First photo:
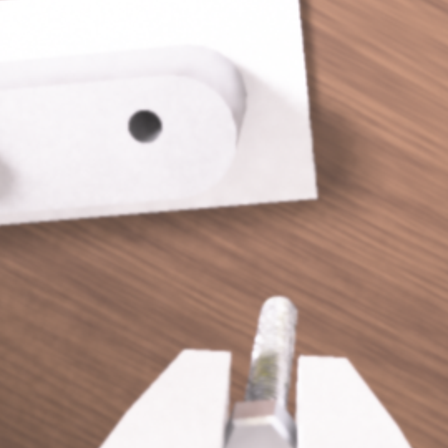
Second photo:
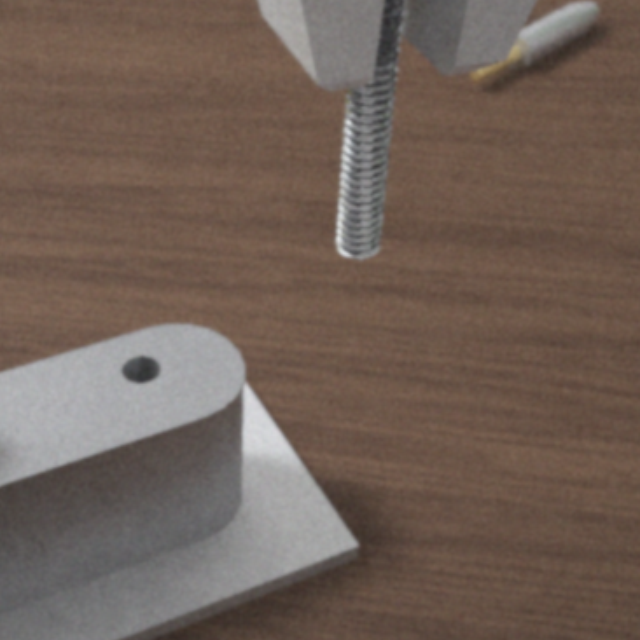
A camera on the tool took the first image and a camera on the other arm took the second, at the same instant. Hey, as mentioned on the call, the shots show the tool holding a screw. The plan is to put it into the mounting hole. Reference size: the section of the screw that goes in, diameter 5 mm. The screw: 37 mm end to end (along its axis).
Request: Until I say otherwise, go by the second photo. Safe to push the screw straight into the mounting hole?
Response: Not yet. Move the screw 0.027 m left and 0.009 m away from the camera. Then guide it straight in.

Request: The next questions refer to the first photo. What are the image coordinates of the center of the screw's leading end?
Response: (279, 312)

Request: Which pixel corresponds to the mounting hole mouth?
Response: (145, 126)

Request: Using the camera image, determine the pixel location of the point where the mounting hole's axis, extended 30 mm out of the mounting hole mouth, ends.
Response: (112, 183)

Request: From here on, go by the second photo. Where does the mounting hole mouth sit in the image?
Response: (141, 369)

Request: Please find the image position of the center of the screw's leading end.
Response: (357, 247)

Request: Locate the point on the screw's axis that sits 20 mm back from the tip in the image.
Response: (370, 91)

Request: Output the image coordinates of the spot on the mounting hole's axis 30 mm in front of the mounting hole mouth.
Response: (128, 194)

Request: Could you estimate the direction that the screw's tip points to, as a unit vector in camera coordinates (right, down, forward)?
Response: [0.07, 0.75, 0.66]

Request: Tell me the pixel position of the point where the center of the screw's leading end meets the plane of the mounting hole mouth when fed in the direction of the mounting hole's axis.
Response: (338, 421)

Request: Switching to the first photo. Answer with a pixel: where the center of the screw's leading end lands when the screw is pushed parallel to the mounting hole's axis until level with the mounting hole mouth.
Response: (285, 239)

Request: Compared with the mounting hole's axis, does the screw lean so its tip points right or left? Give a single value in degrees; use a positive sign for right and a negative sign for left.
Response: +1
